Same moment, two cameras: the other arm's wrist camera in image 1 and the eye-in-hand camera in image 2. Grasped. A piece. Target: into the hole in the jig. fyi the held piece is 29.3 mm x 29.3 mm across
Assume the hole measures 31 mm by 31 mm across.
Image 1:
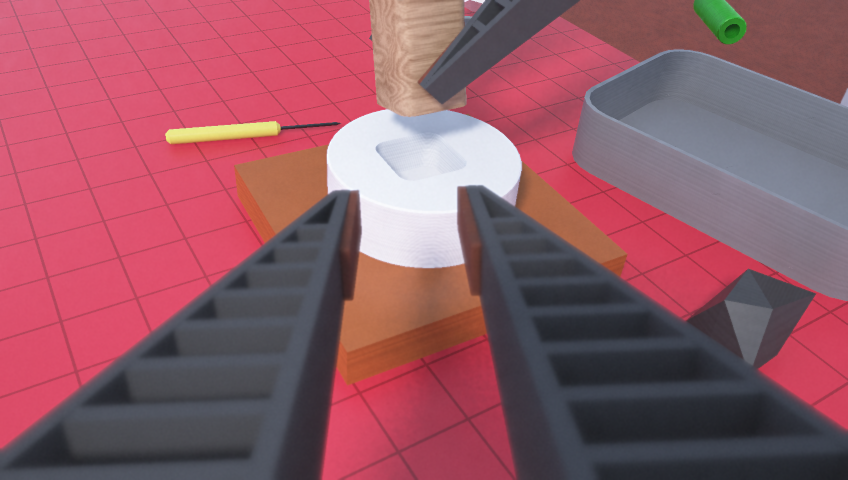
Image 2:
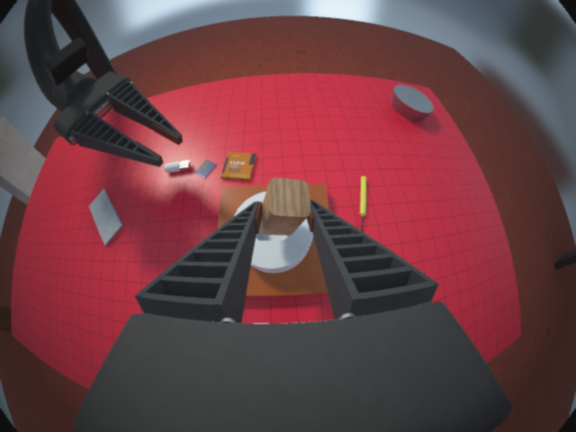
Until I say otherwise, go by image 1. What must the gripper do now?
Tilt the piece's top 7 degrees right and 12 degrees toward the camera, pivoting on its lower end. Move the piece 1.3 mm right and 6.7 mm toward the camera. Then guide it straight in.

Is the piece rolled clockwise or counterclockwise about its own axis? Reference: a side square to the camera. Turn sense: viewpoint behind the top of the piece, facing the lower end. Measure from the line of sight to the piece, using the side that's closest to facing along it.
Counterclockwise
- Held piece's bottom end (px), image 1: (421, 103)
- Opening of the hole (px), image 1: (420, 155)
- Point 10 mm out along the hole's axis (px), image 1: (422, 134)
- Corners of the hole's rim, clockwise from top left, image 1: (370, 144), (434, 130), (472, 166), (404, 183)
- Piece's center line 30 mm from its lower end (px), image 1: (417, 26)
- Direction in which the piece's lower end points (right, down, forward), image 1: [0.05, 0.89, 0.44]
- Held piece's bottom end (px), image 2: (277, 219)
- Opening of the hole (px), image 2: (271, 225)
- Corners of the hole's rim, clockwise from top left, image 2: (255, 211), (287, 209), (288, 240), (255, 241)
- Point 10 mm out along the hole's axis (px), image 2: (270, 221)
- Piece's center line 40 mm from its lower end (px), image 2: (289, 198)
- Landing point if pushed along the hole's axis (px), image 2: (278, 227)
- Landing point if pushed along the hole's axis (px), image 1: (418, 146)

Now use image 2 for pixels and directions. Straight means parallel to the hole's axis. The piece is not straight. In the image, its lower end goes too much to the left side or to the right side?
left
